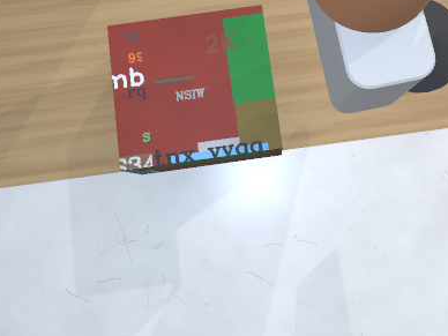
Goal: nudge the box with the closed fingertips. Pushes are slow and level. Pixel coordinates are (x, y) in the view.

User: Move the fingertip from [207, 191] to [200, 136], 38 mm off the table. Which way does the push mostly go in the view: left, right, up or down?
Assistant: up

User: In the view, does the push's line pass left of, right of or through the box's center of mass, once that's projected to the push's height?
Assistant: Through it

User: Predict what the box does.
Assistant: It slides along with almost no turn.
